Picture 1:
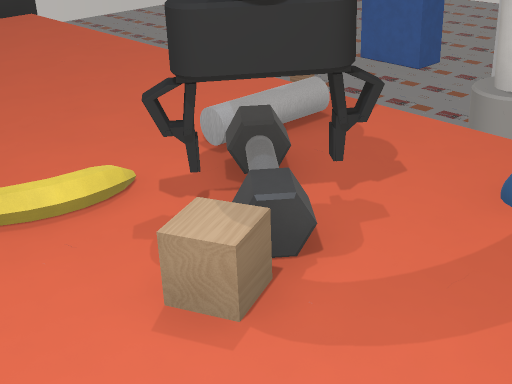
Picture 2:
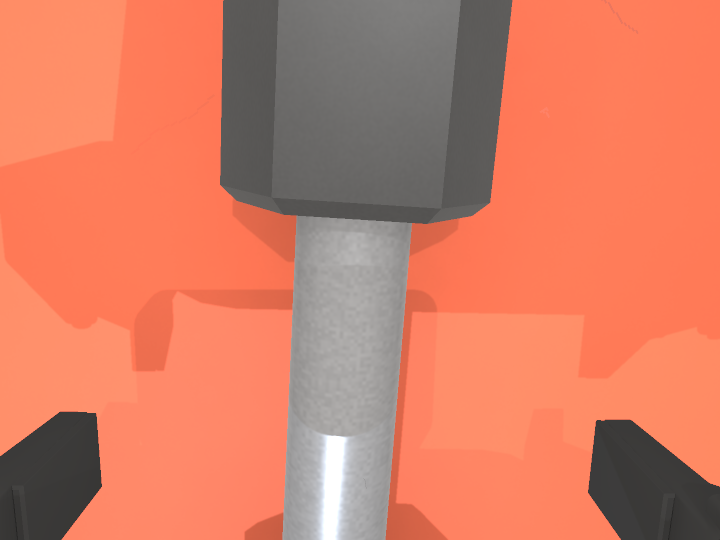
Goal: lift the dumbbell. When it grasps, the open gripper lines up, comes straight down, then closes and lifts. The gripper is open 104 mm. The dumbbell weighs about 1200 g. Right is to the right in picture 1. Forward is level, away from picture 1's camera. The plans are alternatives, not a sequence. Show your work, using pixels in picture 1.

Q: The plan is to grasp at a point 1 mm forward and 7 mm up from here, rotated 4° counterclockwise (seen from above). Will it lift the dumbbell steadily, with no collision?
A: Open fingertips: (199, 160) and (329, 147)
Their height above the table: 39 mm
Way in: clear.
Between the pads: nothing. They close 2 mm short of it.
Answer: No

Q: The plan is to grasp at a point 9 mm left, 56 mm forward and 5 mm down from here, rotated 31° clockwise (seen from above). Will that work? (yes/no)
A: Open fingertips: (202, 137) and (311, 151)
Their height above the table: 27 mm
Way in: clear.
The fingers overlap it by 22 mm from their tips.
They meet a corner or a slope.
That's too steep for friction to hold.
Answer: no

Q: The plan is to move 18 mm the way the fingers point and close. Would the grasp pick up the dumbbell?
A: Open fingertips: (201, 188) and (330, 178)
Their height above the table: 14 mm
Way in: clear.
The fingers overlap it by 23 mm from their tips.
Width at the pads: 24 mm
Once gripped, the pads press on it head-on.
Weight: about 1200 g
Center of mass: (264, 170), 1 mm horizontally from the middle of where it's gripped
The pads can hold that.
Answer: Yes.

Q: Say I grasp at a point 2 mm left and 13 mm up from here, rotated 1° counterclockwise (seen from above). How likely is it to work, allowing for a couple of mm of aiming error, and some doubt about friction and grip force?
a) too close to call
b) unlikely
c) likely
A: Open fingertips: (196, 152) and (328, 141)
Their height above the table: 45 mm
Way in: clear.
Between the pads: nothing. They close 9 mm short of it.
Answer: b

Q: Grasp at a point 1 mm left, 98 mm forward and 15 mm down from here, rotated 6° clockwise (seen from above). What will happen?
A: Open fingertips: (208, 139) and (320, 135)
Their height above the table: 16 mm
Way in: clear.
The fingers overlap it by 32 mm from their tips.
Width at the pads: 55 mm
Once gripped, the pads press on it head-on.
Weight: about 1200 g
Center of mass: (264, 170), 96 mm horizontally from the middle of where it's gripped
That's more twist than the pads can resist.
Answer: It swings in the fingers, since they grip too far from its center of mass.
